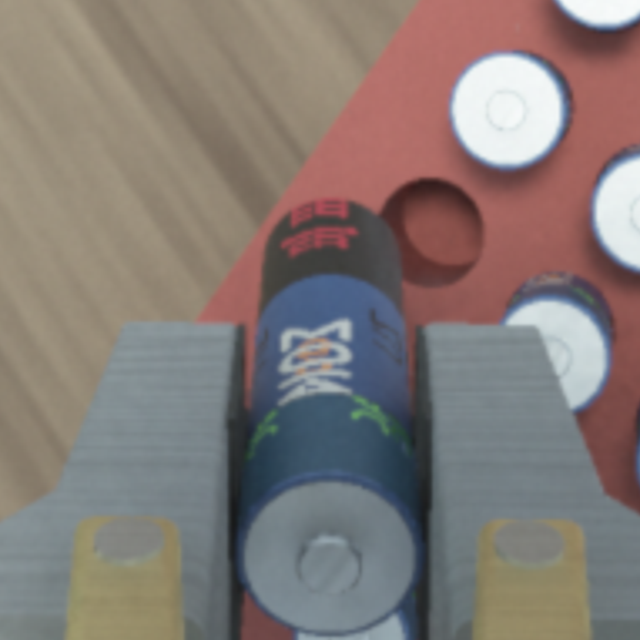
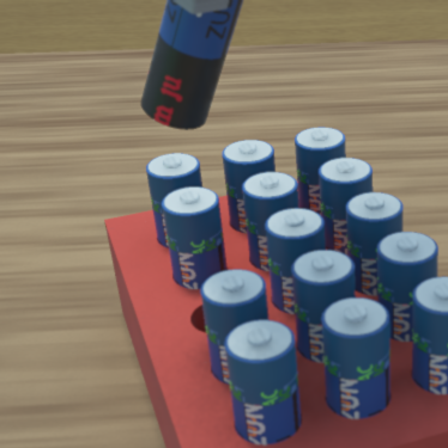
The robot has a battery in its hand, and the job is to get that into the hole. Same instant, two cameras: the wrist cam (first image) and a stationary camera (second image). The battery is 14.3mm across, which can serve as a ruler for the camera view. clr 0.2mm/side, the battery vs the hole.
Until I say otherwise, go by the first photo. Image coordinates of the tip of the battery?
(331, 260)
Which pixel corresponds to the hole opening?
(430, 232)
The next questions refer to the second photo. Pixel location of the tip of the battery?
(173, 112)
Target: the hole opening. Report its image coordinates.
(220, 316)
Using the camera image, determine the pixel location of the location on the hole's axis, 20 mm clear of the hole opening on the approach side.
(211, 248)
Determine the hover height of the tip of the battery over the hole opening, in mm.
56.1 mm
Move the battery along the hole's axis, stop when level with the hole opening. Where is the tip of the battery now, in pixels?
(203, 320)
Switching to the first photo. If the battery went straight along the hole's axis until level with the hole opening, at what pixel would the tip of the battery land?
(403, 214)
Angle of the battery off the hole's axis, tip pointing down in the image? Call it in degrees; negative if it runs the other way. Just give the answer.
-20
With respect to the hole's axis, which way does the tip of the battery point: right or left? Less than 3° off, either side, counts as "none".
Left
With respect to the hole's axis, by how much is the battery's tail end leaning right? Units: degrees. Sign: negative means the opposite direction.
9
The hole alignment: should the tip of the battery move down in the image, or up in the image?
Down
